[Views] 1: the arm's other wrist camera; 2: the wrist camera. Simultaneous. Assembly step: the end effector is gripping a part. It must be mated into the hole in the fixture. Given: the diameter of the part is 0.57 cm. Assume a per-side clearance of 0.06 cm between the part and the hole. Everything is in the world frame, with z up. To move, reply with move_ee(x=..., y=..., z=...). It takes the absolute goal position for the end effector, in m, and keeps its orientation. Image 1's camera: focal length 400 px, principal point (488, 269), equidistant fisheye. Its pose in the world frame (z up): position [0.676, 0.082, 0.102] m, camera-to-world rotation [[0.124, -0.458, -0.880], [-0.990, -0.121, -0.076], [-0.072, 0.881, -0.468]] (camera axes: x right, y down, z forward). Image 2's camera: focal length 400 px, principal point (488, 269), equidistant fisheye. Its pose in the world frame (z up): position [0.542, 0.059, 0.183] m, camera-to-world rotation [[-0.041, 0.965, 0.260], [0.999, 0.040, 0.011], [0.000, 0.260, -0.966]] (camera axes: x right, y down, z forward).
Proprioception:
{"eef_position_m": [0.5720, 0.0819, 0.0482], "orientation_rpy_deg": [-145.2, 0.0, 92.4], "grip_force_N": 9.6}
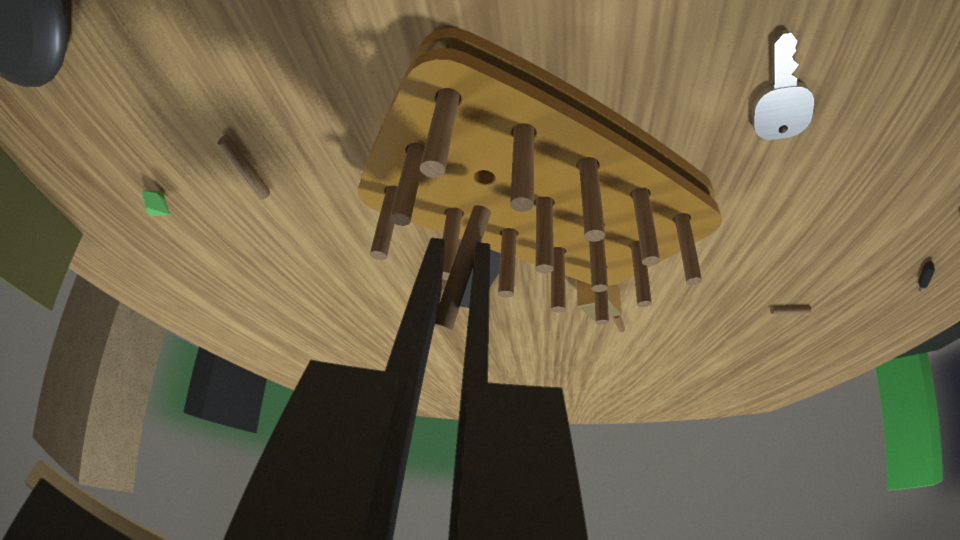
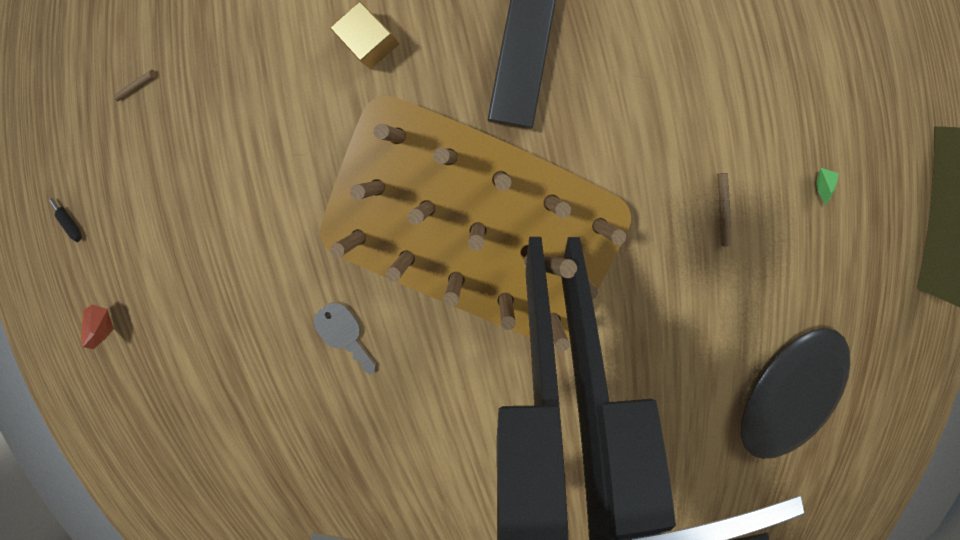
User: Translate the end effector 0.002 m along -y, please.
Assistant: move_ee(x=0.5720, y=0.0799, z=0.0482)
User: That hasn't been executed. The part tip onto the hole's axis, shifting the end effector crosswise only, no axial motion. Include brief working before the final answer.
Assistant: Now at [0.5720, 0.0819, 0.0482]
Move by [-0.0003, 0.0003, 0.0000]
x: 0.5720 - 0.0003 = 0.5717
y: 0.0819 + 0.0003 = 0.0822
z: 0.0482 + 0.0000 = 0.0482
So: move_ee(x=0.5717, y=0.0822, z=0.0482)
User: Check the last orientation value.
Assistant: [-145.2, 0.0, 92.4]
